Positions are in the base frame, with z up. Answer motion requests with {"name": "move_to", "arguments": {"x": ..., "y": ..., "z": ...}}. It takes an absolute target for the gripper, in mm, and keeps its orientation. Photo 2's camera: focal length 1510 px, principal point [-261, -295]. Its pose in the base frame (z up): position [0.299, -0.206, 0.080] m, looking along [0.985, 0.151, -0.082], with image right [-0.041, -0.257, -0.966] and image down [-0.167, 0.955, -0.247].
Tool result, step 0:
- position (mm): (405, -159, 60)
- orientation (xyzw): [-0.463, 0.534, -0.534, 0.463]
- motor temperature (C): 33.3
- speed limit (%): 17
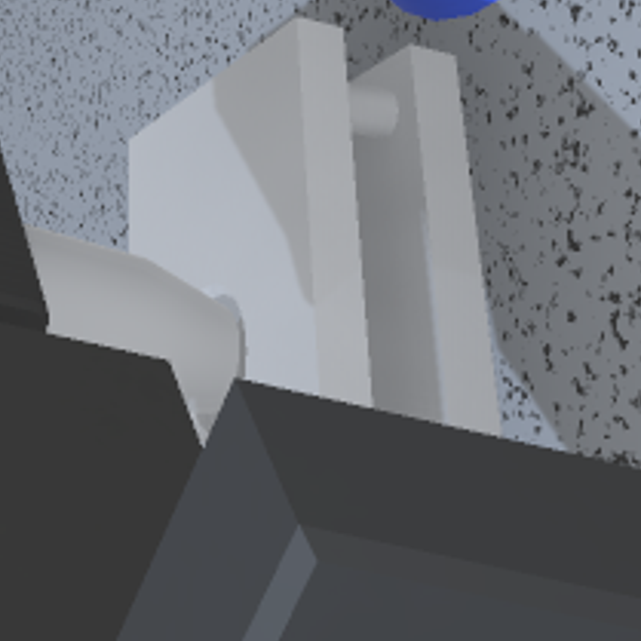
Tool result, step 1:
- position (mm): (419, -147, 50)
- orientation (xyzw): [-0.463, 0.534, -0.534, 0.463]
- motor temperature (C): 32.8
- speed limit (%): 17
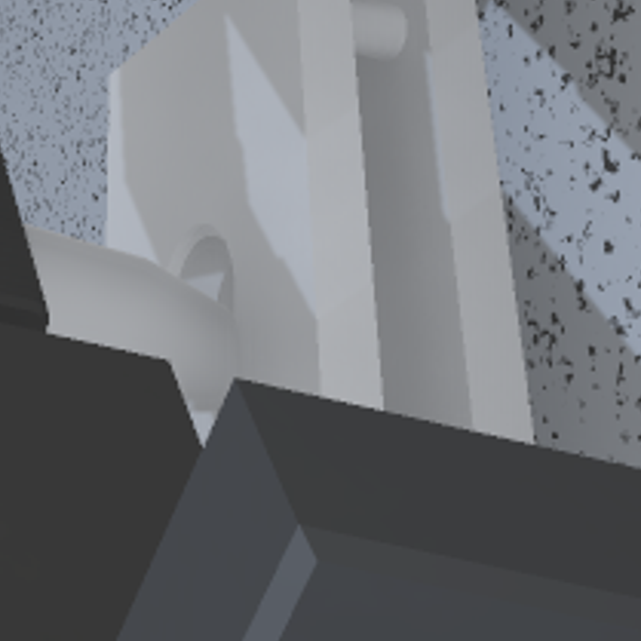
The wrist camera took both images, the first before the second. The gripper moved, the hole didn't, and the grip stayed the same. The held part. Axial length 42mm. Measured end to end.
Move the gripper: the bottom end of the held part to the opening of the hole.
{"name": "move_to", "arguments": {"x": 425, "y": -148, "z": 50}}

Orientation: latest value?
[-0.463, 0.534, -0.534, 0.463]
